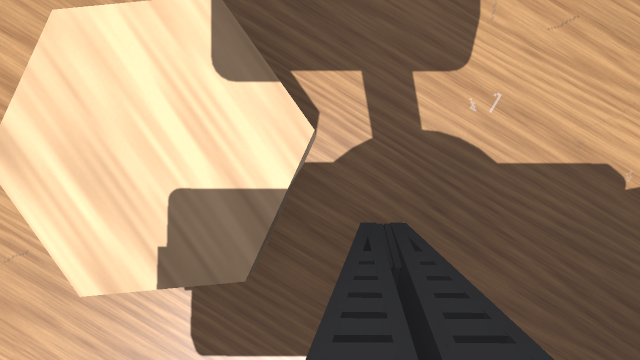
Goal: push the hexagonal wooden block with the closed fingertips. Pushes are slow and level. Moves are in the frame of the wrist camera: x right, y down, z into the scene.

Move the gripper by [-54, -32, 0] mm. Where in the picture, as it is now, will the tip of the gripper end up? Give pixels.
[195, 131]

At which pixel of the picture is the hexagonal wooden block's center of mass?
[163, 148]

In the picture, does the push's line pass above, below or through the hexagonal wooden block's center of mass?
Above it

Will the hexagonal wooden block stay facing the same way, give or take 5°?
No.

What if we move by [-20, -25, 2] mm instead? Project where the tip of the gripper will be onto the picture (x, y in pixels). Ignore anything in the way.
[312, 153]

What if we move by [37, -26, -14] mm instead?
[541, 145]
